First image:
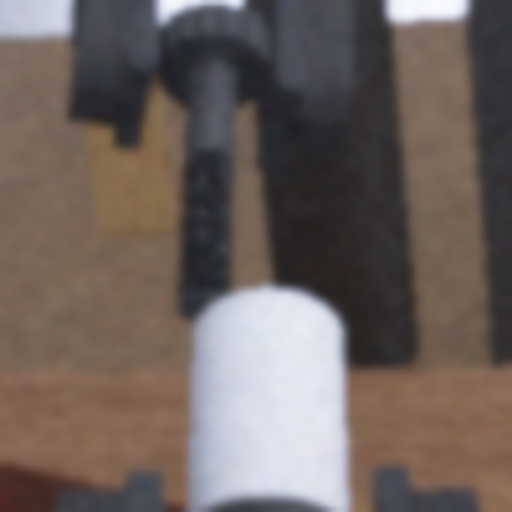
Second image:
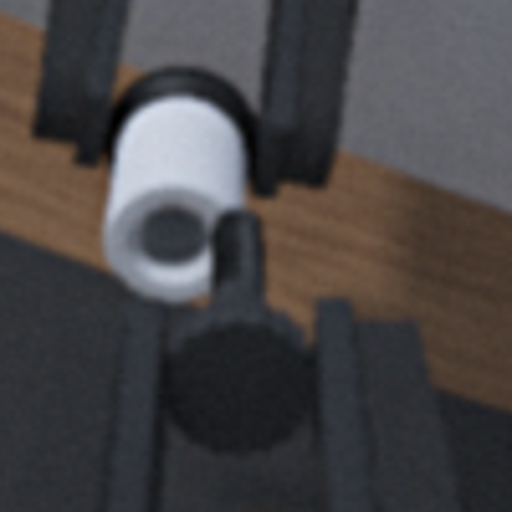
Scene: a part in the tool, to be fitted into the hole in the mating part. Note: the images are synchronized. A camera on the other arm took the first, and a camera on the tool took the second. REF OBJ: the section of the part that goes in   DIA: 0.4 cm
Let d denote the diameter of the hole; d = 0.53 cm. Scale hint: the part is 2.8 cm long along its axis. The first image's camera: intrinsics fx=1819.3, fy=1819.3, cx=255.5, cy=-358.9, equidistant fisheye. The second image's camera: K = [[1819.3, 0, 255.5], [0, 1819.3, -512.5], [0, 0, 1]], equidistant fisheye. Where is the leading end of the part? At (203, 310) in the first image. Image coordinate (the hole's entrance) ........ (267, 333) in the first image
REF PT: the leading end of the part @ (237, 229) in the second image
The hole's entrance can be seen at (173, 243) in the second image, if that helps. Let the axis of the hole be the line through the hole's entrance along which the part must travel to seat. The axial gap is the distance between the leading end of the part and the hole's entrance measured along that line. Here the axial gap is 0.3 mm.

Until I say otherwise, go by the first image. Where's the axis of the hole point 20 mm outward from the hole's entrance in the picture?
(266, 142)
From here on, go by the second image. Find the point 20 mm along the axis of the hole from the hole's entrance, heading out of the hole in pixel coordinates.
(162, 370)
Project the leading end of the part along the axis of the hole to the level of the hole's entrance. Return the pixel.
(237, 227)
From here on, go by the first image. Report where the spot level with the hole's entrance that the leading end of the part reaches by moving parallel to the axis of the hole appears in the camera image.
(203, 313)
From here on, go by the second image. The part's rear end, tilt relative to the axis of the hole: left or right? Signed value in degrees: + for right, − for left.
0
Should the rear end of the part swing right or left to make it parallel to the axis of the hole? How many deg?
0 deg
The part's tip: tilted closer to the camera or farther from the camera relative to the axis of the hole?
farther
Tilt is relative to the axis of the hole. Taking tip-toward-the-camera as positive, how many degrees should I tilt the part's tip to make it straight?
3 degrees
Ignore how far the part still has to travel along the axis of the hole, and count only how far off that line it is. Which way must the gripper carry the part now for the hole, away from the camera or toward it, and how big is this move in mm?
Away from the camera, 1.6 mm.
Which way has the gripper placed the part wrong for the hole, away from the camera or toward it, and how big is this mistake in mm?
Toward the camera, 1.6 mm.
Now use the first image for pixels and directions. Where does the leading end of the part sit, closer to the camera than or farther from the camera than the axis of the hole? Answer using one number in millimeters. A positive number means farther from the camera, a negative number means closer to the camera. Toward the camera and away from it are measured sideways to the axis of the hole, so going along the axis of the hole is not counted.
-2.2
